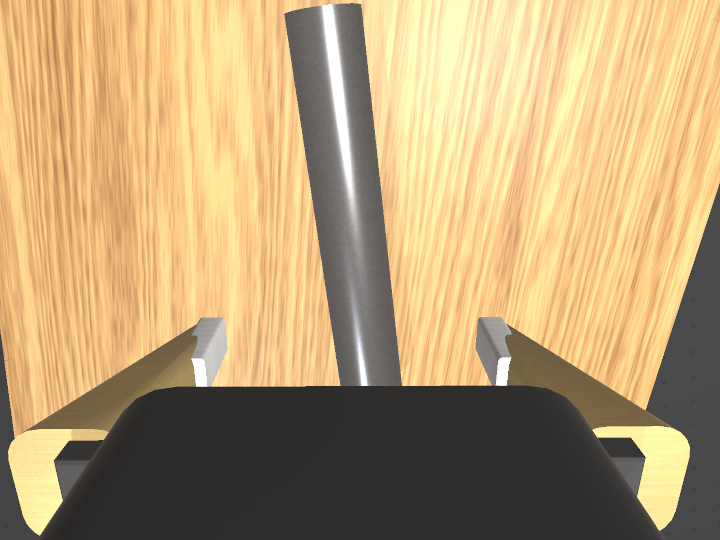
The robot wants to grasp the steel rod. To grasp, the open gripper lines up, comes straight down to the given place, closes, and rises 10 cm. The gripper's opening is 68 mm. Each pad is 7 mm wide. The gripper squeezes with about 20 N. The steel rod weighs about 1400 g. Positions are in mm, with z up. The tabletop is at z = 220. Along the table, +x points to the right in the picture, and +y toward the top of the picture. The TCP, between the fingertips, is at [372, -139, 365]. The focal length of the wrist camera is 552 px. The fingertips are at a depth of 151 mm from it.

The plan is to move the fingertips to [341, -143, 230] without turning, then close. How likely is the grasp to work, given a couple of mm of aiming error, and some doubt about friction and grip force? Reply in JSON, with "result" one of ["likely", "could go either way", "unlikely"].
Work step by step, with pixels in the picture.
Open fingertips: [223, 220] and [358, 220]
Their height above the table: 10 mm
Way in: a finger hits the steel rod at [360, 241].
Answer: {"result": "unlikely"}

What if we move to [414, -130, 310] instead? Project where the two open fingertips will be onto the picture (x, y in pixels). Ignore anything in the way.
[373, 240] and [560, 240]

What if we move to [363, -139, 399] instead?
[150, 405] and [466, 403]
